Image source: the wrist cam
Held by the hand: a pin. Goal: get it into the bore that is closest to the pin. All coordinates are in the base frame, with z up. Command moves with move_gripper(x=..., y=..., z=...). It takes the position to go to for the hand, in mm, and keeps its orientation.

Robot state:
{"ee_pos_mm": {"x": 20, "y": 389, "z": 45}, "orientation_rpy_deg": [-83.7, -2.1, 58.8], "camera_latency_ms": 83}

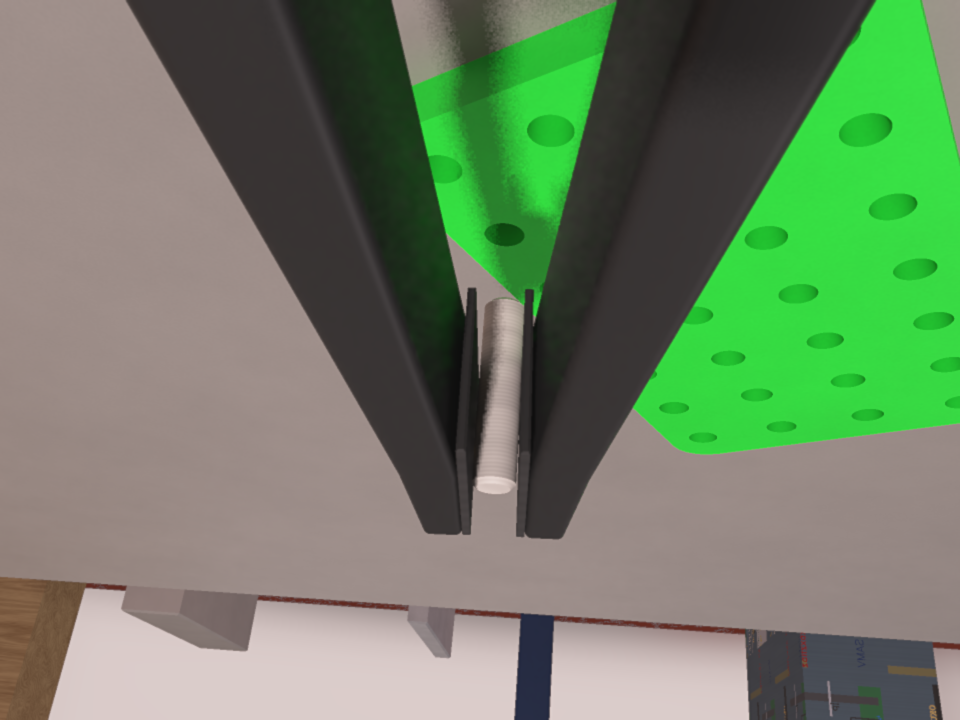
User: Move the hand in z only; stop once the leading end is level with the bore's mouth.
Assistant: move_gripper(x=20, y=389, z=8)
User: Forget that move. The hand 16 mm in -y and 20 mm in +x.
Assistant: move_gripper(x=40, y=373, z=45)
